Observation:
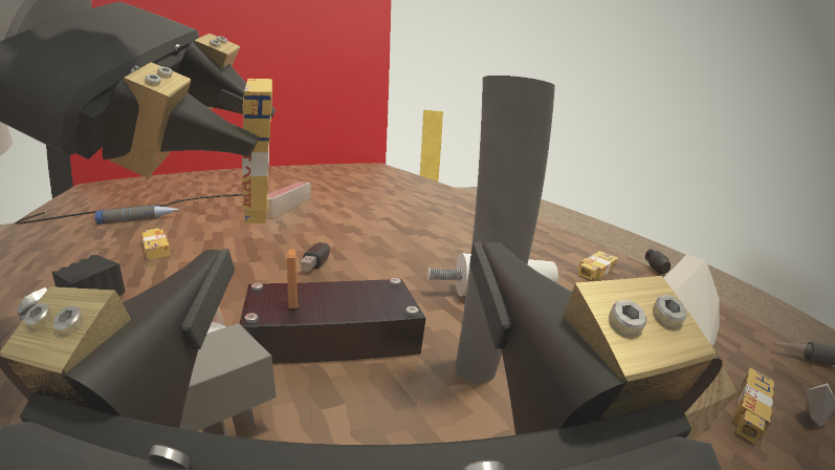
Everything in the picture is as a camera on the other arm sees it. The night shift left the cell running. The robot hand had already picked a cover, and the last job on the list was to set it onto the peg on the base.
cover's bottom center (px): [255, 214]
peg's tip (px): [291, 252]
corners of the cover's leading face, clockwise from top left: [246, 206], [265, 206], [265, 224], [244, 223]
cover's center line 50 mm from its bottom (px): [257, 105]
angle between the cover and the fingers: 69°
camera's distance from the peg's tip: 17.2 cm
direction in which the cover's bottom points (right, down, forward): [-0.14, 0.78, 0.61]
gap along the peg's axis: 18.2 mm
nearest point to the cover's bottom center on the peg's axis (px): [290, 213]
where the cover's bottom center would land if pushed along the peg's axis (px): [257, 252]

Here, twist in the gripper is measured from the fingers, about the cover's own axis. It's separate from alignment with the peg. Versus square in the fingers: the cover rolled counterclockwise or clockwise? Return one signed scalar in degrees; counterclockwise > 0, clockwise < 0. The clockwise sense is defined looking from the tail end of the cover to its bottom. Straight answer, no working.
13

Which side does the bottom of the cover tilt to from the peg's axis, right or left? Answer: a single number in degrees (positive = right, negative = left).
-3

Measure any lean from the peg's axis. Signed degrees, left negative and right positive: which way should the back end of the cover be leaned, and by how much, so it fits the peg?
-3°

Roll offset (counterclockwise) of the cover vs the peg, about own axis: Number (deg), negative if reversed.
4

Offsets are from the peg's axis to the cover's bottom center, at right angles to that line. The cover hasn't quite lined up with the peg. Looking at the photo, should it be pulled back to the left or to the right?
It should be pulled back to the right.

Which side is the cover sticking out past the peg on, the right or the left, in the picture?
left

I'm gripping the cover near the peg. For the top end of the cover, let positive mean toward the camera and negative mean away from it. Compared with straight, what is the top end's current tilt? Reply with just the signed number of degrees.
19
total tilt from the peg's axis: 19°
